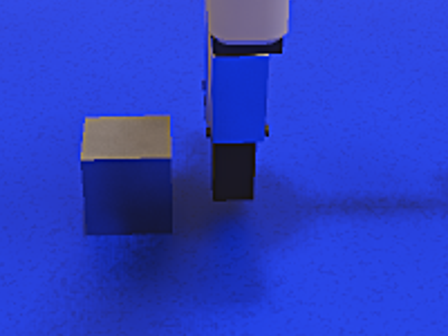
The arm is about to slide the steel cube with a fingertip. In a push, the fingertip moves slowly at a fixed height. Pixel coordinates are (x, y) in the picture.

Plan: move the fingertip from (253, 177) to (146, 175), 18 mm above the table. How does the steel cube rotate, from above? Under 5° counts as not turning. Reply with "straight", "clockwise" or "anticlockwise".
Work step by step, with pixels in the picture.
In the picture, it goes mostly left.
The center of mass is at (128, 175).
The push's line passes through the center of mass.
Pushing left, through the center of mass, slides it with almost no turn.
Answer: straight
